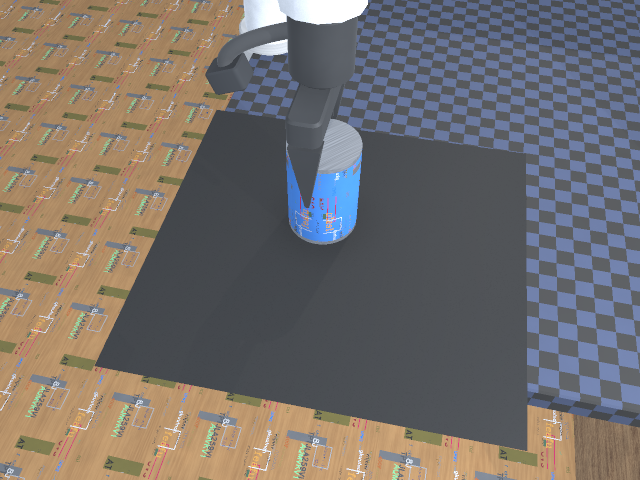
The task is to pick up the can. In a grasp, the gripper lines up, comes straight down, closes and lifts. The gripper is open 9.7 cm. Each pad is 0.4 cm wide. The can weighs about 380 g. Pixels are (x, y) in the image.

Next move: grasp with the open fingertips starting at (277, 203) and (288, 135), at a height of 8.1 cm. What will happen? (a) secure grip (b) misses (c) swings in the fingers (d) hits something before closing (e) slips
e
